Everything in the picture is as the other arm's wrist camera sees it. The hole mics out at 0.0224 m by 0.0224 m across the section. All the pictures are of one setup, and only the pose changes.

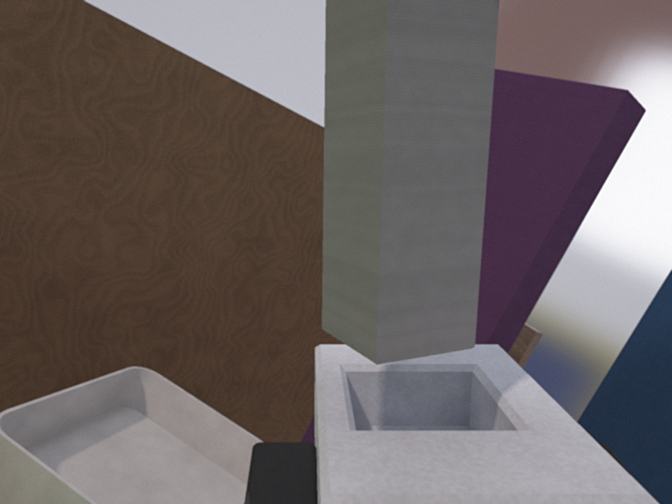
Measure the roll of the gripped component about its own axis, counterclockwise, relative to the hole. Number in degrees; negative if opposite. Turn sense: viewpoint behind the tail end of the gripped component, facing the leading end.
24
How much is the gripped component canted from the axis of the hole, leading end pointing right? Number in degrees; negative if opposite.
0
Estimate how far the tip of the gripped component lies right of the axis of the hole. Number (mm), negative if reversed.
-4.4
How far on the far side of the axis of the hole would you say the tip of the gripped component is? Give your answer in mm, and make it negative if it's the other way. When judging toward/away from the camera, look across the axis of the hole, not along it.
-6.0
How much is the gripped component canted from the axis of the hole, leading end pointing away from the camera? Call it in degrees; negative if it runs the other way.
0
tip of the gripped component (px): [394, 339]
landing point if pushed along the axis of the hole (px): [392, 406]
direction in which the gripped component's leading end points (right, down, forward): [-0.01, 0.98, 0.21]

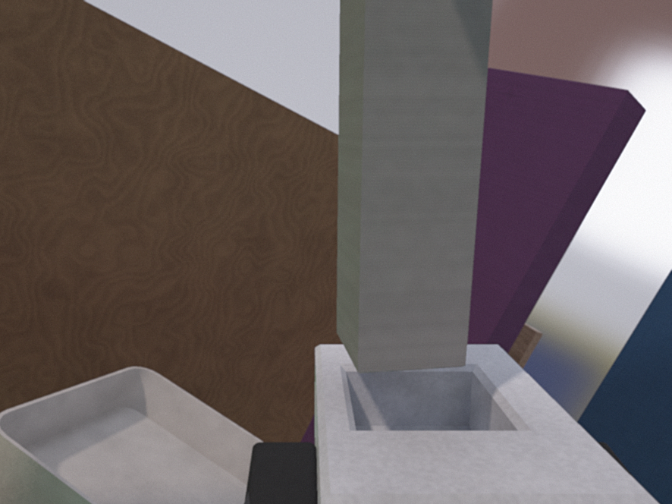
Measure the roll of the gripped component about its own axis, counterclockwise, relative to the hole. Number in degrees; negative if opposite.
8
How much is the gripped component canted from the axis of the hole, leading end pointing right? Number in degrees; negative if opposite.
0
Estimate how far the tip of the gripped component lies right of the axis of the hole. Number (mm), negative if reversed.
-4.3
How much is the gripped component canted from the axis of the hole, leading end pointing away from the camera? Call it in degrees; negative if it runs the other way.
3
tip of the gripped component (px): [396, 349]
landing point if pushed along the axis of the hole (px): [394, 392]
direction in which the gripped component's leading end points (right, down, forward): [0.00, 0.97, 0.26]

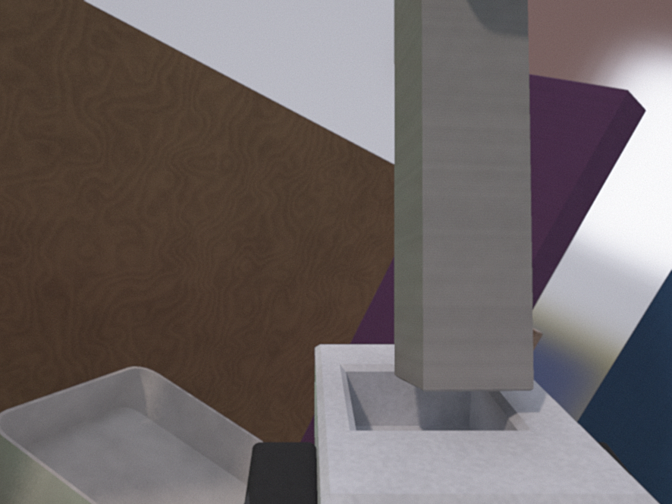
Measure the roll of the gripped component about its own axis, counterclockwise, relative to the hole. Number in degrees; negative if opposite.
5
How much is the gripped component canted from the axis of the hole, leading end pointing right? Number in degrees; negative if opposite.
3
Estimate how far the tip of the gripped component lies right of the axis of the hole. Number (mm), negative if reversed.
5.3
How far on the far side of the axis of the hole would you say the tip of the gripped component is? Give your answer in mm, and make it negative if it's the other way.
-1.2
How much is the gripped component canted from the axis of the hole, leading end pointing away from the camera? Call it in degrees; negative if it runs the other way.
-15
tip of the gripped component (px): [458, 383]
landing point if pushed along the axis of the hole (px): [457, 399]
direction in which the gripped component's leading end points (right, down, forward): [-0.01, 1.00, -0.05]

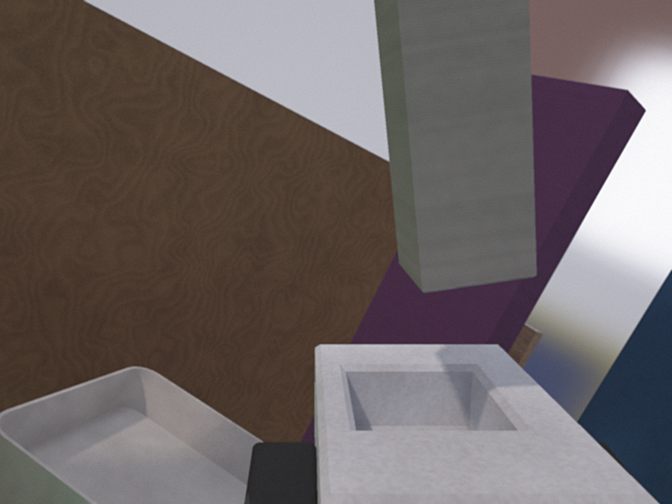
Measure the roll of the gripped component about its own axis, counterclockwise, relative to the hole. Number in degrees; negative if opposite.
2
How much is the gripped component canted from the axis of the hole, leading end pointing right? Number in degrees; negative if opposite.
7
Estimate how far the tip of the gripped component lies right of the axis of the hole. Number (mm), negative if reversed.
4.9
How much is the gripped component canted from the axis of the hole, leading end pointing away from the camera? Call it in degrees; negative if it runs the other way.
5
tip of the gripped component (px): [461, 270]
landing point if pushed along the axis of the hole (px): [454, 392]
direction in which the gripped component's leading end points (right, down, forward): [0.14, 0.95, 0.27]

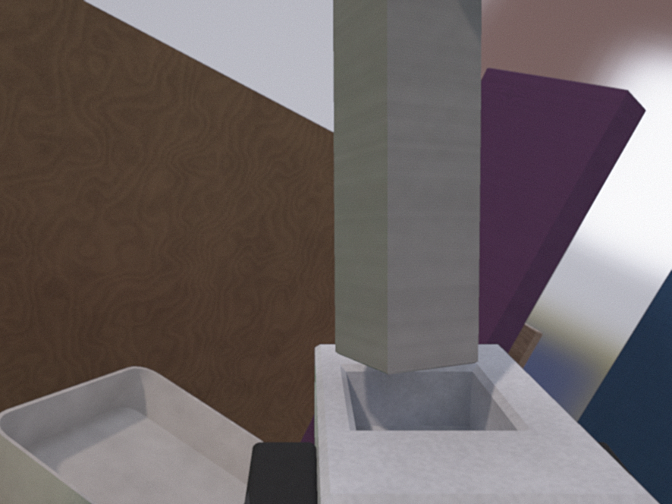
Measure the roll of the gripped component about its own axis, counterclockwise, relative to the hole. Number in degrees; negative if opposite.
24
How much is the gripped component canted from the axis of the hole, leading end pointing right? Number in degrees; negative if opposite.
2
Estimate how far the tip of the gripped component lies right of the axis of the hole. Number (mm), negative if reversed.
-3.1
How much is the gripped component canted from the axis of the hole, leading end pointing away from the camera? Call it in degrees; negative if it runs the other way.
-8
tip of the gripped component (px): [403, 358]
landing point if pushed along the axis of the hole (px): [402, 392]
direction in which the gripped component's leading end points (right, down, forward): [0.01, 1.00, 0.07]

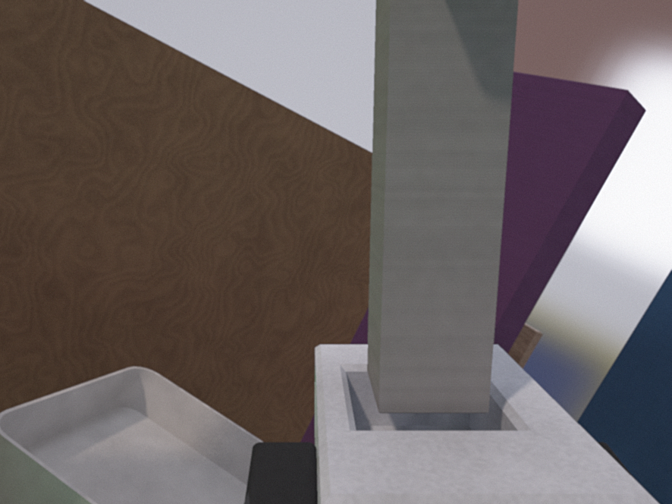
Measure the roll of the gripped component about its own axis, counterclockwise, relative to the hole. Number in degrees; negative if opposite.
0
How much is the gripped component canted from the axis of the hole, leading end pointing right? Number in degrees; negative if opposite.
0
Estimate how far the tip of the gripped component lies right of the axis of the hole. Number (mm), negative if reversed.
0.0
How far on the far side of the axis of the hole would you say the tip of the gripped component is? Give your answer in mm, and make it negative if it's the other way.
0.0
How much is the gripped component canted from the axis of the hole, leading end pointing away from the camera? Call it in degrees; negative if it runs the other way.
0
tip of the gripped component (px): [422, 391]
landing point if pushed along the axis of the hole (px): [422, 392]
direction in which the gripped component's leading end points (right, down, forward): [0.00, 0.98, 0.21]

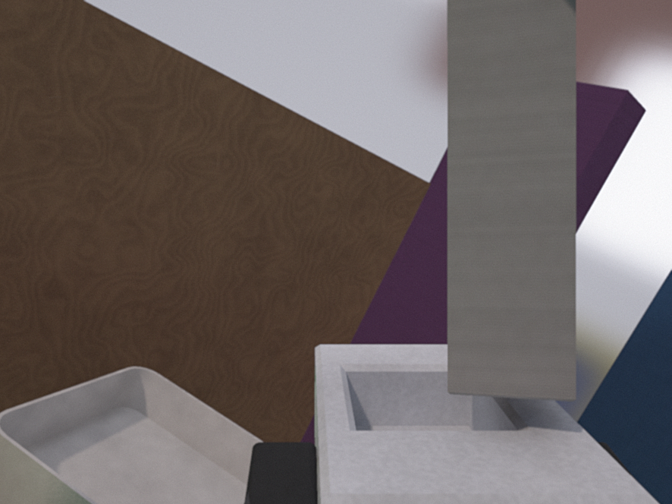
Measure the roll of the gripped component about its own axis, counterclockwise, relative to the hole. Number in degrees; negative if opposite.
-17
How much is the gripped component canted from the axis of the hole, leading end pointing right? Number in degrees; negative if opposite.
3
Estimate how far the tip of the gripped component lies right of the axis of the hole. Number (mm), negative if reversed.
12.0
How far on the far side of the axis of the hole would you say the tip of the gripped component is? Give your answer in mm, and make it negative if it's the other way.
-3.3
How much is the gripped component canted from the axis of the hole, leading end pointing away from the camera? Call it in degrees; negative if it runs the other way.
-11
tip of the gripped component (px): [506, 386]
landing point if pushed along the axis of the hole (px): [504, 411]
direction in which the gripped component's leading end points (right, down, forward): [0.00, 1.00, 0.00]

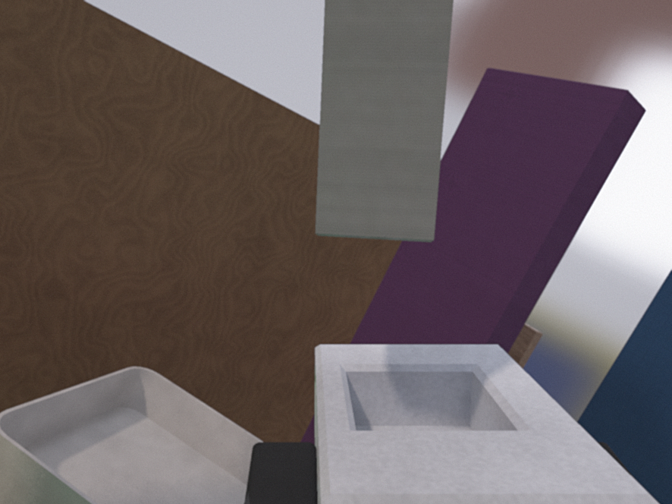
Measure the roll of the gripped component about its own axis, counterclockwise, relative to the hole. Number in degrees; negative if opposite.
-9
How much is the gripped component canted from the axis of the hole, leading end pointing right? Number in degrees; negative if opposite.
-2
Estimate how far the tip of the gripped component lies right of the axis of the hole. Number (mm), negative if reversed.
-7.8
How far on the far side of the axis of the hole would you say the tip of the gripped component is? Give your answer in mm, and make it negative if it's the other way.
-1.7
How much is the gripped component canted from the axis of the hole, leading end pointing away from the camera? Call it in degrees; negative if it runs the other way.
-1
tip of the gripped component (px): [375, 232]
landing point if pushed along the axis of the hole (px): [371, 393]
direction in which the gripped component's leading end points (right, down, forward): [-0.04, 0.98, 0.19]
